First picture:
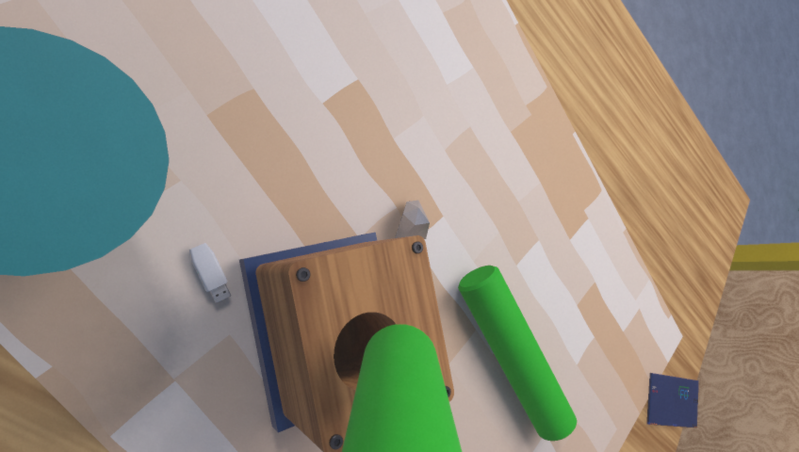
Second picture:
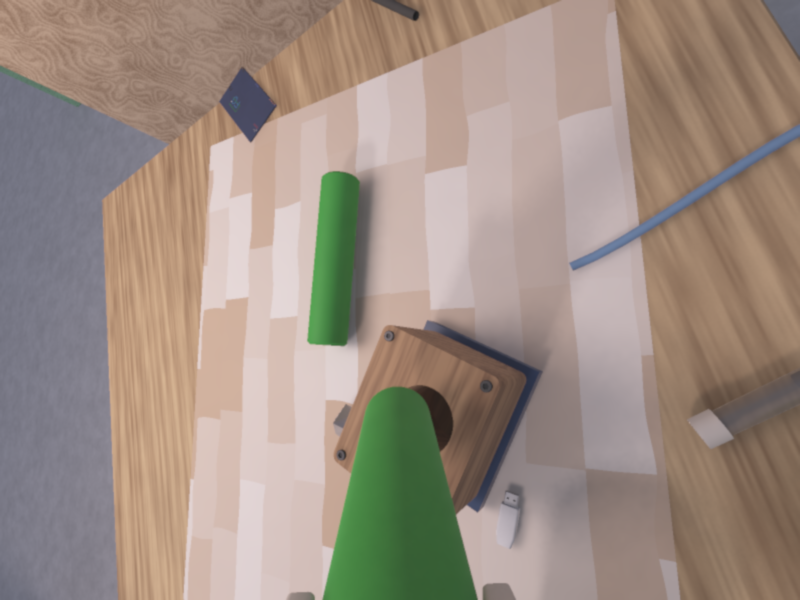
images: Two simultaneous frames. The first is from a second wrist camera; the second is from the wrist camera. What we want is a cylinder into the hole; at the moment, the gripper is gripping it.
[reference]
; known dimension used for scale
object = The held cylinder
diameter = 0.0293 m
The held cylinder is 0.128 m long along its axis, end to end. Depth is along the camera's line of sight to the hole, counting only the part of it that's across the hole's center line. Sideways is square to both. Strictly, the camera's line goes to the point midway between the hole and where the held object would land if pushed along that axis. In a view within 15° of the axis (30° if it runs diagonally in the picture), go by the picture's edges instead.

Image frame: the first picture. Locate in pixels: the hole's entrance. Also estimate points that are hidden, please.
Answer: [370, 351]
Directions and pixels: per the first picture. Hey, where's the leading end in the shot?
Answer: [400, 359]
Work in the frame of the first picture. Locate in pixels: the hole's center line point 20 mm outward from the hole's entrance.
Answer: [393, 359]
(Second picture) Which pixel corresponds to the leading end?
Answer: [397, 417]
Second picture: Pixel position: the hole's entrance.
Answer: [420, 420]
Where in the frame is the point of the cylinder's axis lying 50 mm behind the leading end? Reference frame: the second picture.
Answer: [398, 469]
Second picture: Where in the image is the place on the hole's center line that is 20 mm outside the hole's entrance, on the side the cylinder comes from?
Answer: [400, 426]
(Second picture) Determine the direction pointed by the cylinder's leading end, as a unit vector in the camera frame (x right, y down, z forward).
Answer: [0.00, -0.05, 1.00]
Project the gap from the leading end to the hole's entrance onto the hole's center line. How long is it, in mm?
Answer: 17.4 mm
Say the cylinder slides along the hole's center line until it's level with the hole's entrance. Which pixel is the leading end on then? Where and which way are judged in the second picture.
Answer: [414, 412]
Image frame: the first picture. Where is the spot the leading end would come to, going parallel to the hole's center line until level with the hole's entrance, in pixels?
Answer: [379, 352]
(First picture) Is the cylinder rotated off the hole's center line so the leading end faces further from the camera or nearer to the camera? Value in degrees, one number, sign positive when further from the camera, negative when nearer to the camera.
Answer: 26
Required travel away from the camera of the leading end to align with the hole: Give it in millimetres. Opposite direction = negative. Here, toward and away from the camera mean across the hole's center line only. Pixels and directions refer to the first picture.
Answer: -4.6
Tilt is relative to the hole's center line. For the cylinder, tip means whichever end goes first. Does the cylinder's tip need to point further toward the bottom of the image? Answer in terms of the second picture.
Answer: Yes
